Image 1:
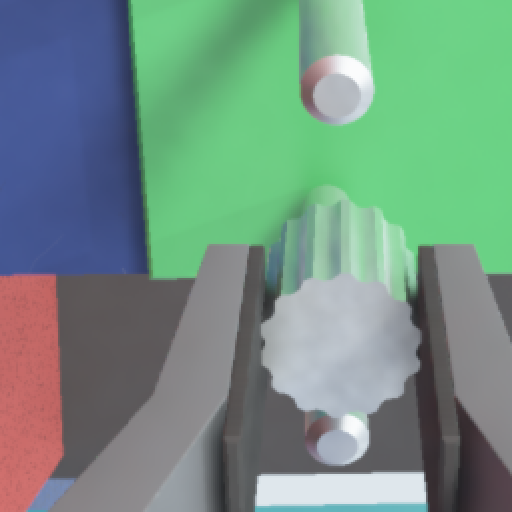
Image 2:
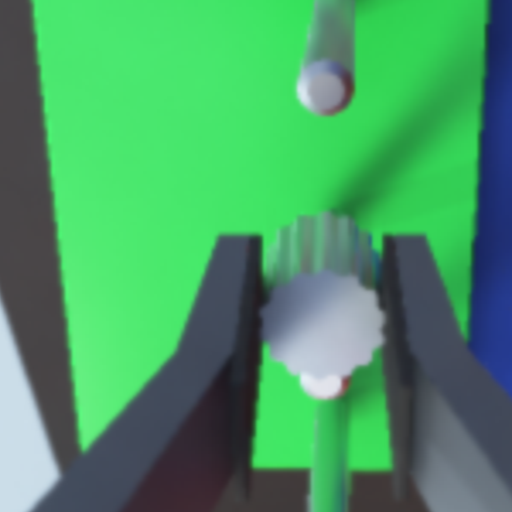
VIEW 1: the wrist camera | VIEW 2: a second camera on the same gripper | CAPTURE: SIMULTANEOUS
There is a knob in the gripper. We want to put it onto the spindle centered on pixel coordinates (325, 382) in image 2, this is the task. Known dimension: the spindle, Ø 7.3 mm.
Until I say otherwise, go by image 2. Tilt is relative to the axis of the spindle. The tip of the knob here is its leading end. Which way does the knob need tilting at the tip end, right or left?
Right

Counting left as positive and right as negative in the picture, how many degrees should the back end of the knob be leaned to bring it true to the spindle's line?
1.9°

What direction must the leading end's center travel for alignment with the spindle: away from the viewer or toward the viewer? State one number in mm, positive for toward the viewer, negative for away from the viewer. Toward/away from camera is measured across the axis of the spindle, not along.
-18.8

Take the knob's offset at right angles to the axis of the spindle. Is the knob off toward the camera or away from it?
toward

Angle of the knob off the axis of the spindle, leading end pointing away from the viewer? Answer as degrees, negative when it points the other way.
-3.0

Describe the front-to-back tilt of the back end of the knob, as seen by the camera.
Leaning away from the camera
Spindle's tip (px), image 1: (336, 95)
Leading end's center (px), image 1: (340, 267)
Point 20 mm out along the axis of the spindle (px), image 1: (343, 185)
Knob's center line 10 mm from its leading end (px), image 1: (340, 313)
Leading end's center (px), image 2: (322, 263)
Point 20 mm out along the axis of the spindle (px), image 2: (320, 463)
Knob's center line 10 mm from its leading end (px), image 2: (322, 299)
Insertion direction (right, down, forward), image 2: [0.03, -0.40, 0.91]
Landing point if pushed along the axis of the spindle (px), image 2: (322, 261)
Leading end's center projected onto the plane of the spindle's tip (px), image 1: (340, 264)

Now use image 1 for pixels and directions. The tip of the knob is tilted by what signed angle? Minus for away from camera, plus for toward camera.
-3.2°
